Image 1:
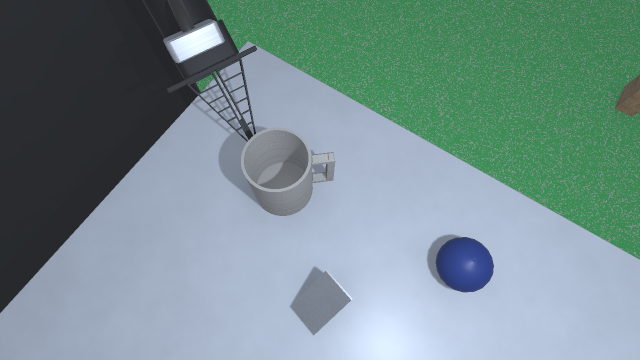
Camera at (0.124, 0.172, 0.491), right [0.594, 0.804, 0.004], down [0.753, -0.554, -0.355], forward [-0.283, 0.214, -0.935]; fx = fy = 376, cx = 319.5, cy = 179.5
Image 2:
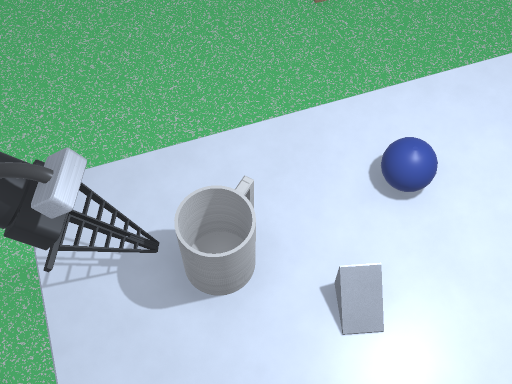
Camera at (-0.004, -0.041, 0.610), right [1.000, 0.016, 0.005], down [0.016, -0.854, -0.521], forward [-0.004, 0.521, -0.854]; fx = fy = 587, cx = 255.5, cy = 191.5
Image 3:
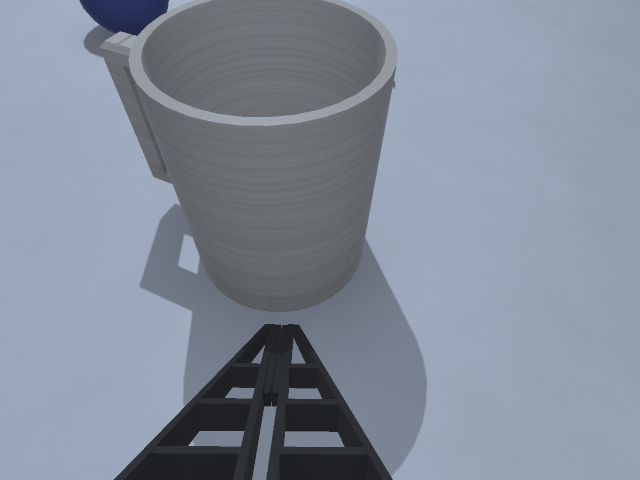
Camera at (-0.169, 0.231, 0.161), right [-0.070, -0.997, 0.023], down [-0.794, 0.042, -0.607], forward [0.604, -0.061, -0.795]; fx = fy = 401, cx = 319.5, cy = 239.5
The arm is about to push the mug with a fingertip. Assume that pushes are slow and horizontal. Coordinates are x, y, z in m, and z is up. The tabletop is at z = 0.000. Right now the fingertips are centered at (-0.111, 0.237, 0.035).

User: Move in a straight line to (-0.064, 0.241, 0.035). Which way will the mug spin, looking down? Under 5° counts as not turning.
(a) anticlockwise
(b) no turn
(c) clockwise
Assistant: b

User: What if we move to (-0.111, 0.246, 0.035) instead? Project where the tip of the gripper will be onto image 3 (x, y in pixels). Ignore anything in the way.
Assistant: (255, 332)
